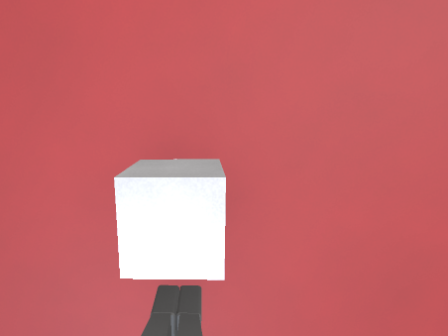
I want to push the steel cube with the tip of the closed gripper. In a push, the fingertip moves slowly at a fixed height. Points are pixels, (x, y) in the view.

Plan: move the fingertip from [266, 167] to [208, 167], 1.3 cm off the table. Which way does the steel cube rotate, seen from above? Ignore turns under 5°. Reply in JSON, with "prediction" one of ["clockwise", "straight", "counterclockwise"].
{"prediction": "counterclockwise"}
